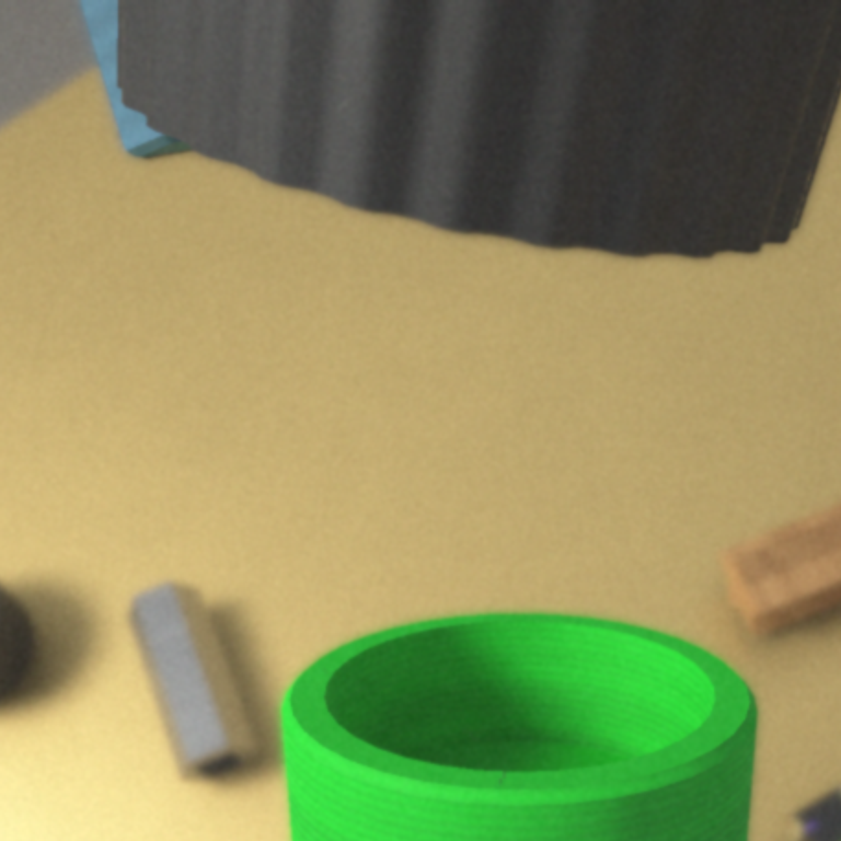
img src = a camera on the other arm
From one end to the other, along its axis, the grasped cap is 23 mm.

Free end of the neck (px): (519, 685)
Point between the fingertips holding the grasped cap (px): (519, 43)
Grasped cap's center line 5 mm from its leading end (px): (487, 43)
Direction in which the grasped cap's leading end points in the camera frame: [-0.19, 0.81, 0.55]
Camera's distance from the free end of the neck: 8.0 cm
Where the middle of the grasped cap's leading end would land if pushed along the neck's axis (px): (477, 686)
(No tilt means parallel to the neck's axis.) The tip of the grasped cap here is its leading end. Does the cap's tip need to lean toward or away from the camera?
It needs to lean toward the camera.
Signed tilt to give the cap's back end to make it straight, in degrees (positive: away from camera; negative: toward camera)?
+13°
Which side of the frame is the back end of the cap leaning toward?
Right
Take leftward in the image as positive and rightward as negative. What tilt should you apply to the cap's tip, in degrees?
-11°
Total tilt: 17°
